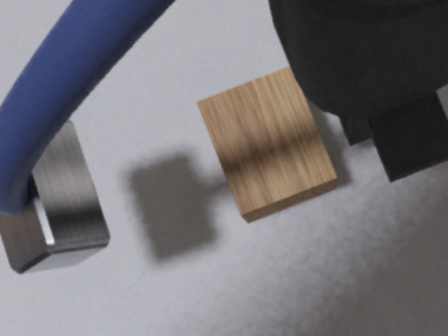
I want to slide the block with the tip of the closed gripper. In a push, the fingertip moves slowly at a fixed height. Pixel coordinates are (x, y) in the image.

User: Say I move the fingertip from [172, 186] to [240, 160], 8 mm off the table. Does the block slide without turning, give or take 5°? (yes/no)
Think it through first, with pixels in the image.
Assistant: In the image, it goes mostly right.
The center of mass is at [269, 147].
The push's line passes through the center of mass.
Pushing right, through the center of mass, slides it with almost no turn.
Answer: yes
